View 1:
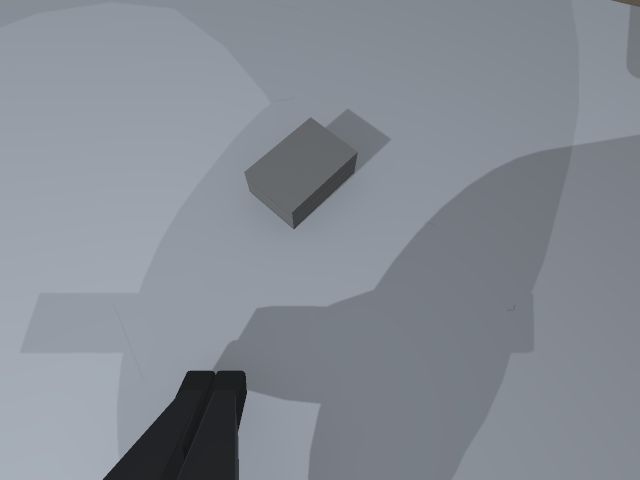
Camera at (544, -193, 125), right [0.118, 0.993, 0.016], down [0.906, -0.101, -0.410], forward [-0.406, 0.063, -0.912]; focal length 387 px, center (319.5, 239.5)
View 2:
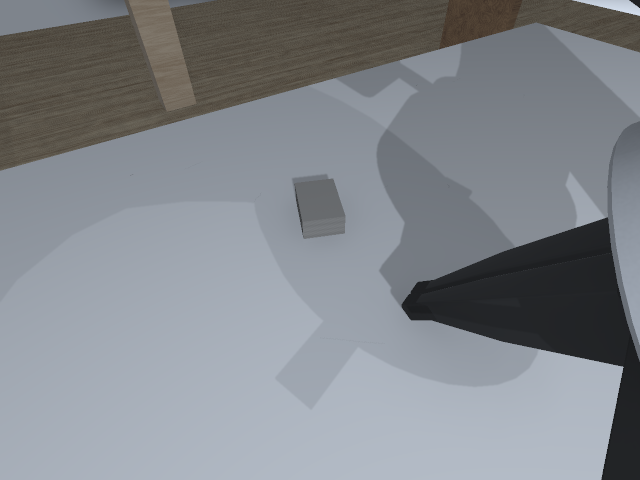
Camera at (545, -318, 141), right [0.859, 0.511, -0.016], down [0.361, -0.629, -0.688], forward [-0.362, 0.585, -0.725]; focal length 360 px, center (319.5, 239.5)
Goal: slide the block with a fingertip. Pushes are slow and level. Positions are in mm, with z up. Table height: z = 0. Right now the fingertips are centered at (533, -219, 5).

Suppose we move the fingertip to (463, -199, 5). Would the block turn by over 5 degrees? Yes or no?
Yes

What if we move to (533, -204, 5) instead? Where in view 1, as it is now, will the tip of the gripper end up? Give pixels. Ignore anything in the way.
(271, 376)

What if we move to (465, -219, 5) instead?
(215, 183)

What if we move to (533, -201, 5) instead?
(281, 374)

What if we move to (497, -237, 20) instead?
(140, 255)
